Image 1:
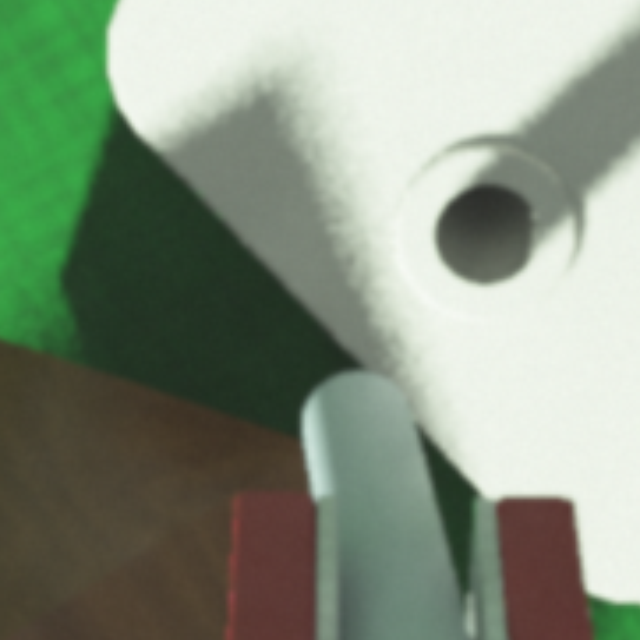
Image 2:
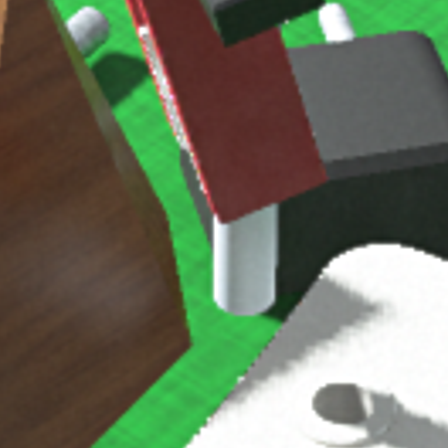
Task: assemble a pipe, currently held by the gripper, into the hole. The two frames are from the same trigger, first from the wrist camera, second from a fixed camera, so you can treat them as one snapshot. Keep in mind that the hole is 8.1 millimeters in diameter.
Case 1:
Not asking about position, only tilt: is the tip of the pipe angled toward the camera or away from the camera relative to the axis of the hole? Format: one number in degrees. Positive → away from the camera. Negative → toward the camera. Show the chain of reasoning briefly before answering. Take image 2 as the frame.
If it were straight, the pipe would be seen about 47° from end-on
It's seen about 43° from end-on
Its rear end leans 47 - 43 = 4° toward the camera, so its tip points away from the camera
Answer: 4
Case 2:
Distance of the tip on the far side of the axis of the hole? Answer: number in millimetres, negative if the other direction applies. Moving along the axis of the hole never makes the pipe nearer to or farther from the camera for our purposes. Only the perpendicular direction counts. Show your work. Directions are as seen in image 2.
Image 2: tip at (244, 293), hole at (342, 403)
Image 1: tip at (357, 422), hole at (486, 235)
Let g be the gap along the axis, d the offset away from image 2's camera, and s the offset to the right in image 2
s ≈ -13.2 mm
In image 2 it looks 13.3 mm out along the axis: 0.71 g + 0.7 d + 0.01 s = 13.3
In image 1 it looks 11.0 mm out along the axis: 0.28 g - 0.56 d - 0.78 s = 11.0
Solving: g = 13.5 mm, d = 5.5 mm
Answer: 5.5
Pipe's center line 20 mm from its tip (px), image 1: (382, 538)
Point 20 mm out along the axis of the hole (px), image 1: (505, 315)
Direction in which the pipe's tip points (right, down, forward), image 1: [-0.05, -0.34, 0.94]
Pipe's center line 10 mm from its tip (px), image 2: (245, 239)
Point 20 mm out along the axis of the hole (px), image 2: (348, 290)
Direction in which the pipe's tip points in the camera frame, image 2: [-0.02, 0.67, 0.74]
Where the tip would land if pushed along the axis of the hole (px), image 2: (241, 368)
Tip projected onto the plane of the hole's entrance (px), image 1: (354, 362)
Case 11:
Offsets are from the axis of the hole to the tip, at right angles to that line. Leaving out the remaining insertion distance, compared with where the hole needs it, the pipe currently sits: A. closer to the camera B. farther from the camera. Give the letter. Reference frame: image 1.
B
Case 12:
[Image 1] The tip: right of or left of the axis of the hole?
Left
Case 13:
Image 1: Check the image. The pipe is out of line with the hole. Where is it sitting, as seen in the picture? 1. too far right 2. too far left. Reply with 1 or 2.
2
